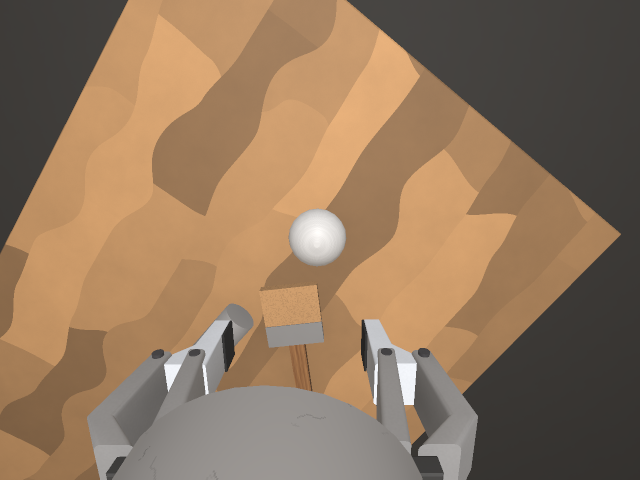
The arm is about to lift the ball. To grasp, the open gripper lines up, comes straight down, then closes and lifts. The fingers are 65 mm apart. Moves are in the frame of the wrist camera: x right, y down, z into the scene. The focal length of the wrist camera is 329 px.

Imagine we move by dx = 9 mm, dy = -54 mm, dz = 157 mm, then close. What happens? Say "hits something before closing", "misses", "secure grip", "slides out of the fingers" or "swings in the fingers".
secure grip
